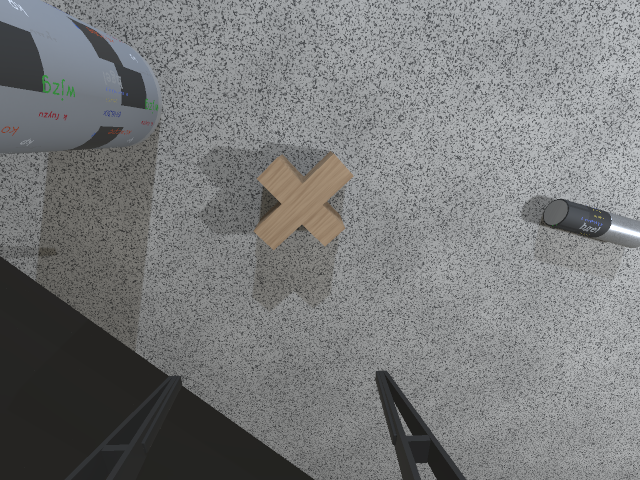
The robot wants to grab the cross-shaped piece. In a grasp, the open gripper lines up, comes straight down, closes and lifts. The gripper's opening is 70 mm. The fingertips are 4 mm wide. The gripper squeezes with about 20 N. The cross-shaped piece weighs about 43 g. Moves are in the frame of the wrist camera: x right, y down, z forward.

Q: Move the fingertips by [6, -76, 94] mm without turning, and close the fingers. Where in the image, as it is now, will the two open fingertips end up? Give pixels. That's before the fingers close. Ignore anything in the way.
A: [255, 201] and [358, 200]

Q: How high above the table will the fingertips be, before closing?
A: 20 mm

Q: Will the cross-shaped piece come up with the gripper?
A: Yes
